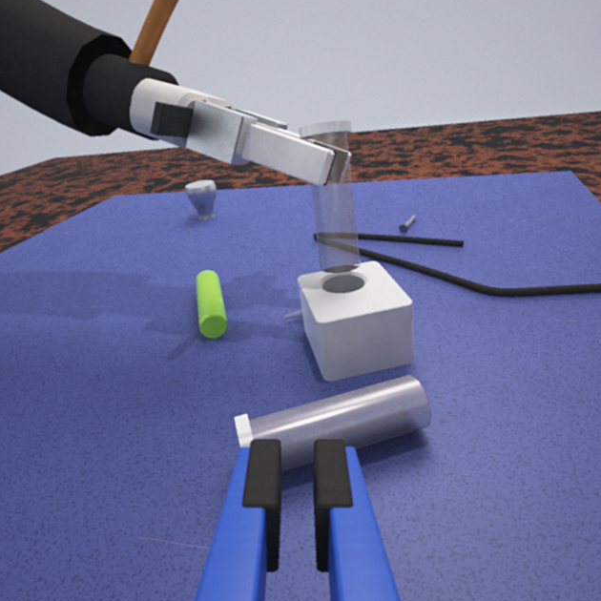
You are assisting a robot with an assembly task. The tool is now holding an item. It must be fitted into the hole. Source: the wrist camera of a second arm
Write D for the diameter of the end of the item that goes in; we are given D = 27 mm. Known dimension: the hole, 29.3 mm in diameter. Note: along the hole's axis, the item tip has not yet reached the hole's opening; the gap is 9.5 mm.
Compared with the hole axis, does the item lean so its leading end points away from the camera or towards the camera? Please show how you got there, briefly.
If it were straight, the item would be seen about 65° from end-on
It's seen about 79° from end-on
Its top leans 79 - 65 = 14° away from the camera, so its leading end points towards the camera
Final answer: Towards

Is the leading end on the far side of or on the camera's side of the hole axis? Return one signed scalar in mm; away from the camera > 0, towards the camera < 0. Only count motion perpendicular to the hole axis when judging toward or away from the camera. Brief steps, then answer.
Leading end at (340, 268), hole at (343, 281)
Gap along the axis ≈ 9.5 mm
Pushed straight in, it lands at (341, 281)
Its miss has a component of 0.5 px away from the camera
Scale that way ≈ 0.66 px/mm
Offset = 0.5 / 0.66 = 0.8 mm
Final answer: +0.8

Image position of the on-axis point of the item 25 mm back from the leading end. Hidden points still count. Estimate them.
(336, 232)

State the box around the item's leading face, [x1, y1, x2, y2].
[322, 265, 358, 272]

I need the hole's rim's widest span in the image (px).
43

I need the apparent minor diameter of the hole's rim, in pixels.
19

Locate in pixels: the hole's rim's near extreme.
(344, 291)

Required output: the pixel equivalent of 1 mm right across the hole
1.5

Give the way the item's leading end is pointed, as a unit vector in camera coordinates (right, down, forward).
[0.13, 0.98, 0.18]

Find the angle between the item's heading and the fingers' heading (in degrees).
65
